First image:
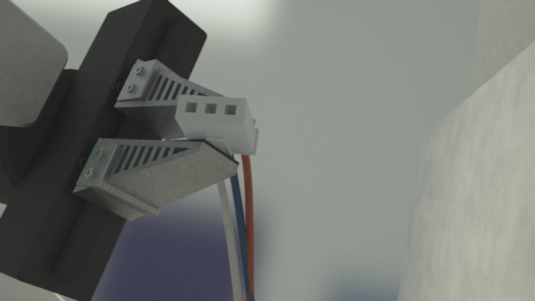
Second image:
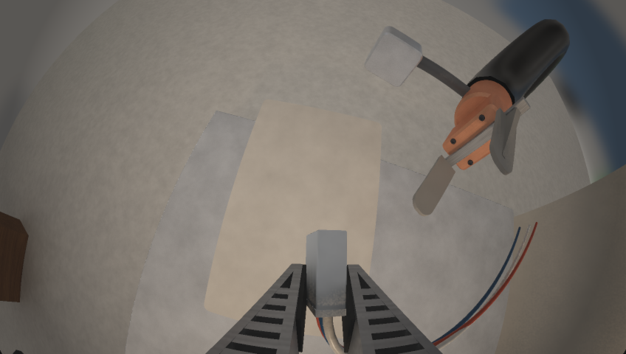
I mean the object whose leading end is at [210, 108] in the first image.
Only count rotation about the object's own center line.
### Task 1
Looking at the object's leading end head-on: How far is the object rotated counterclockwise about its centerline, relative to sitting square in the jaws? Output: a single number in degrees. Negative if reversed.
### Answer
12

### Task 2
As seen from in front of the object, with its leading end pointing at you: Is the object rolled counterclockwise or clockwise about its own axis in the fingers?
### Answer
Counterclockwise

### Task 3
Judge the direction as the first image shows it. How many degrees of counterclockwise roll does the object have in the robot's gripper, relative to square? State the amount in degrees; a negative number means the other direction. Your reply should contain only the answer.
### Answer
12

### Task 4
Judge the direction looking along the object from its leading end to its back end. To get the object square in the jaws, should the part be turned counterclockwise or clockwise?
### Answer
Clockwise
